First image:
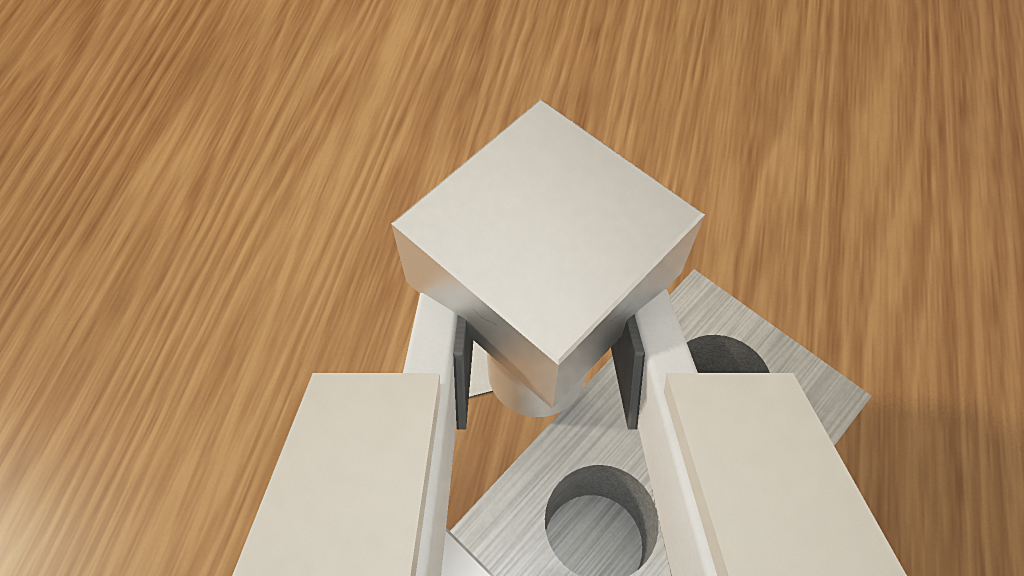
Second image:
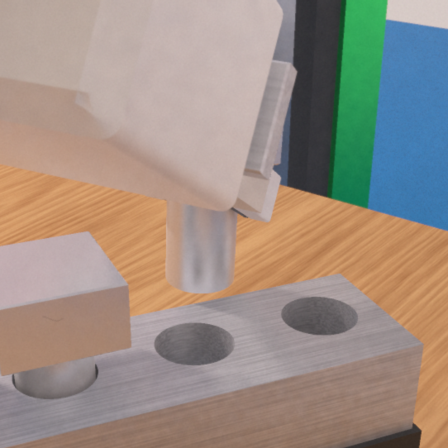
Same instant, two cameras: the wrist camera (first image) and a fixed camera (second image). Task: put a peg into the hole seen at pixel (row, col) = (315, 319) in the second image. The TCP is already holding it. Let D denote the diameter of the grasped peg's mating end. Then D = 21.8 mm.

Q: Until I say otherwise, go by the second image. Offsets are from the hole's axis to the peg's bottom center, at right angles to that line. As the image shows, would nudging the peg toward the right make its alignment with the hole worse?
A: No
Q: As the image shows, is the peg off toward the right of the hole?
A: No
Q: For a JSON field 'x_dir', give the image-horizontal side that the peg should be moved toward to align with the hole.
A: right
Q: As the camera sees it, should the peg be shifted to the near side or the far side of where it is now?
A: the near side
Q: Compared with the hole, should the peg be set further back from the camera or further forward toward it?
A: Further forward
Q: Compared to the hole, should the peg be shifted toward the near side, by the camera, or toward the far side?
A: Toward the near side, 16 mm.
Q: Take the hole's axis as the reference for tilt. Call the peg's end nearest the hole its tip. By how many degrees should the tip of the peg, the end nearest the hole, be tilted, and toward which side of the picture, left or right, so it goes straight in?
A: 2° to the right
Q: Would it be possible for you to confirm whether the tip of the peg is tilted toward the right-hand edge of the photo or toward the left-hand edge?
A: It is tilted toward the left-hand edge.
